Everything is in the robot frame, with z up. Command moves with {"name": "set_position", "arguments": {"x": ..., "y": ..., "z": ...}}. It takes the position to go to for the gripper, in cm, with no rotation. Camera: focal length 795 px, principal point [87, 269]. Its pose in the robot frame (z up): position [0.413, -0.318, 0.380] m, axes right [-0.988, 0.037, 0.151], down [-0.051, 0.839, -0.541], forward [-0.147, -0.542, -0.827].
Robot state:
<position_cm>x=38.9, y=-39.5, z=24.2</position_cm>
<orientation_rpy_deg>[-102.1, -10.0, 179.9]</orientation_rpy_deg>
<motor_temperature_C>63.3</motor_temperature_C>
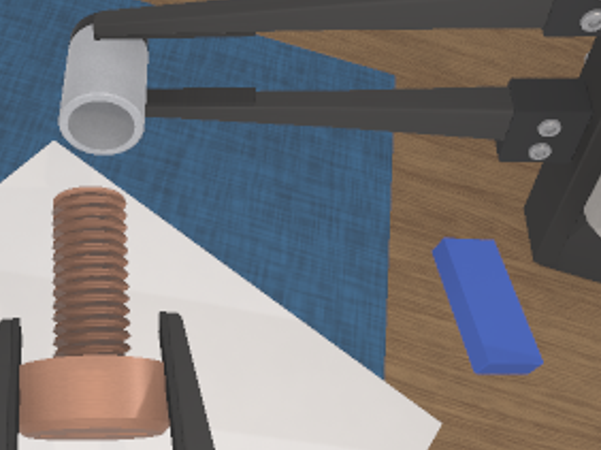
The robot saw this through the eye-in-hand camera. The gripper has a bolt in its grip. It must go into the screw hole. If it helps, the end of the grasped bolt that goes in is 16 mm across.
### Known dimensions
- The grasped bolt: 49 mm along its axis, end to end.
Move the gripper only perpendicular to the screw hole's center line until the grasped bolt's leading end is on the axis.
{"name": "set_position", "arguments": {"x": 38.7, "y": -39.5, "z": 23.3}}
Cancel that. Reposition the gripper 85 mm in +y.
{"name": "set_position", "arguments": {"x": 38.9, "y": -31.0, "z": 24.2}}
